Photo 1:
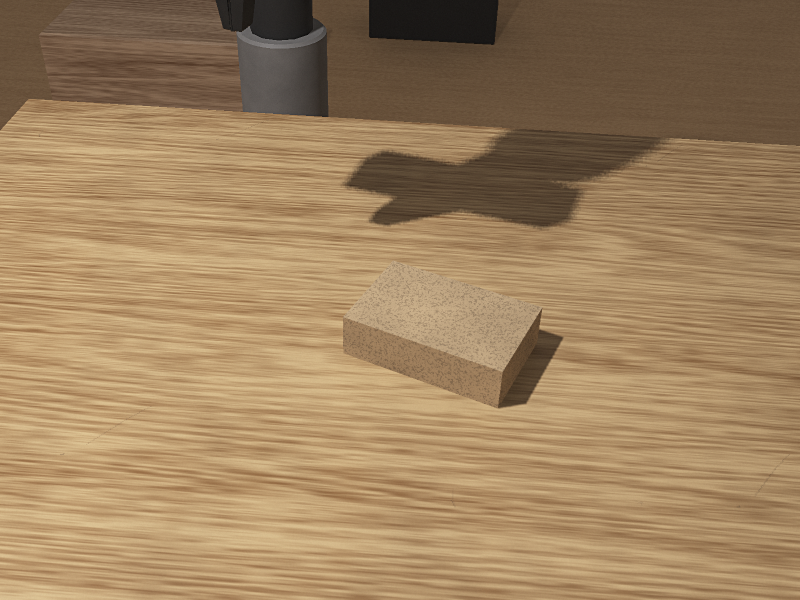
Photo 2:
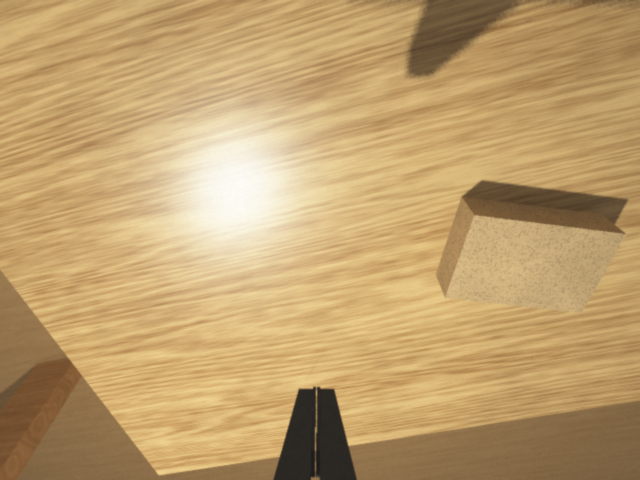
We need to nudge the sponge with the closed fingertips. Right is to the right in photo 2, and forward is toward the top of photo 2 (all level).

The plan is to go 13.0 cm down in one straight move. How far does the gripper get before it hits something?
All the way
